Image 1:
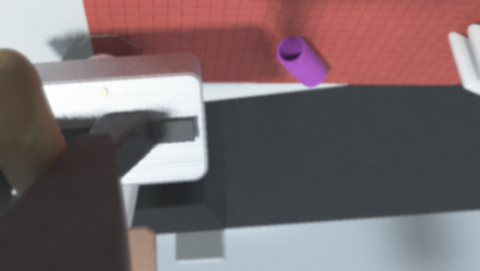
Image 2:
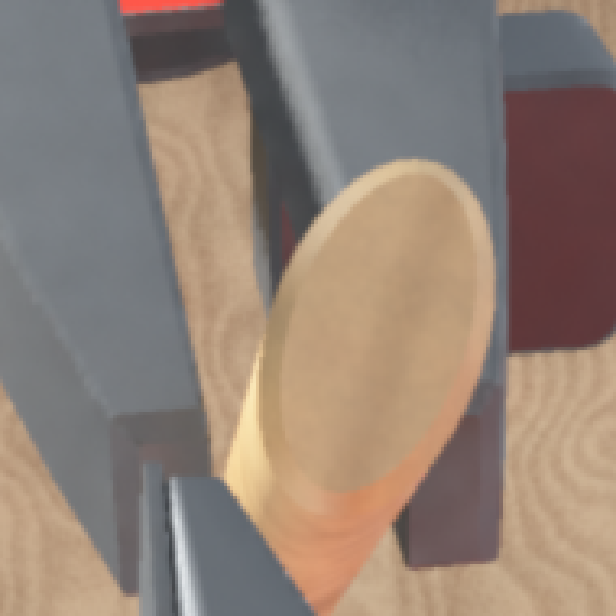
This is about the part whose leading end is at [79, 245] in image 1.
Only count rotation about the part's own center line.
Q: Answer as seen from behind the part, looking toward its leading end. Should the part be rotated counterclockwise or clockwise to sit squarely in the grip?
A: clockwise

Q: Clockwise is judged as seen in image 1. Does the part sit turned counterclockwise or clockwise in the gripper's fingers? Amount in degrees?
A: counterclockwise, 25°

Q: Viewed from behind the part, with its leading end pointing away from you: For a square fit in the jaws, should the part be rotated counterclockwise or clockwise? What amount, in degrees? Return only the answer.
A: clockwise, 25°

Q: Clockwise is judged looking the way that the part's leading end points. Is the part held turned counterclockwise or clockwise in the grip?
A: counterclockwise
